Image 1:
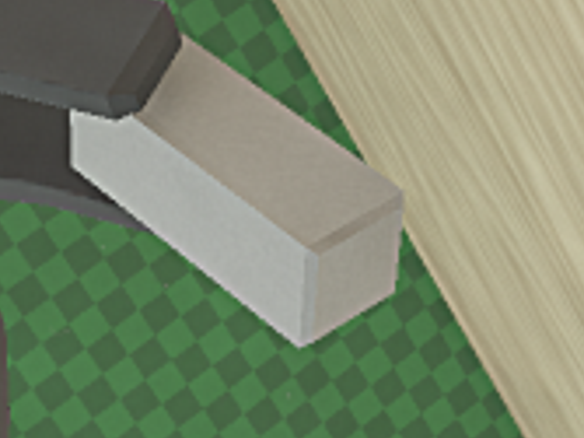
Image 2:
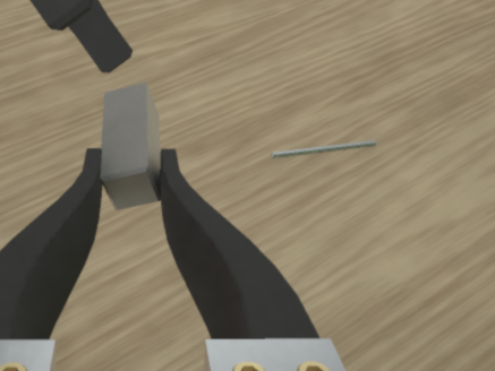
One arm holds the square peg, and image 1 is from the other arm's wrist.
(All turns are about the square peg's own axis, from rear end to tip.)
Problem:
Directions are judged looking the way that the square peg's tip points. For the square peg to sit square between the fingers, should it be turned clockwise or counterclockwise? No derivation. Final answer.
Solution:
clockwise
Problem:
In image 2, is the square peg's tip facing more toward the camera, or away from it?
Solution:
away
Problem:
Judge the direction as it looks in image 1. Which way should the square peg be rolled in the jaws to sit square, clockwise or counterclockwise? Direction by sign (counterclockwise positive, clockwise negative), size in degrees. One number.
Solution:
18
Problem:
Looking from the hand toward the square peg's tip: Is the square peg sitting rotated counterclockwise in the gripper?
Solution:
yes
